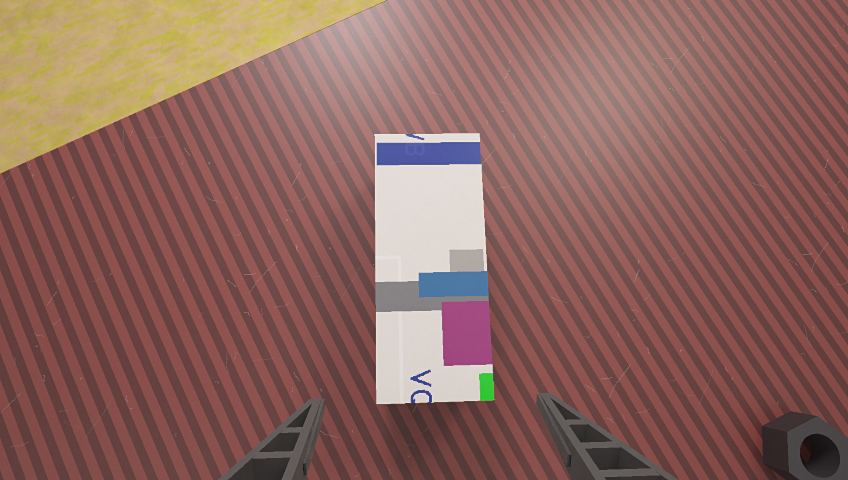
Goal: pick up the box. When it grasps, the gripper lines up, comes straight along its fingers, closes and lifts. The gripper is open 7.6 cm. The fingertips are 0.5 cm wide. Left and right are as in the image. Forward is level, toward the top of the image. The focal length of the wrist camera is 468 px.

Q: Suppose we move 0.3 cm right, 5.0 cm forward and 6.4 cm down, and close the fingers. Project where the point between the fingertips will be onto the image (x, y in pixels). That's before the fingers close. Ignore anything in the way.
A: (430, 283)

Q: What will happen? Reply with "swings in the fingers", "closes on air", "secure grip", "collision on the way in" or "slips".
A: closes on air

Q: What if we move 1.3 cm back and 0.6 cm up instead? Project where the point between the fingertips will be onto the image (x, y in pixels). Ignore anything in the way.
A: (433, 445)

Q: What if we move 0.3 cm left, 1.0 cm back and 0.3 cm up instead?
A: (424, 431)

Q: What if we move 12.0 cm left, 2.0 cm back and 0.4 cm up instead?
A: (72, 469)

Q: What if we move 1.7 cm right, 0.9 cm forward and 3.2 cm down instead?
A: (466, 370)
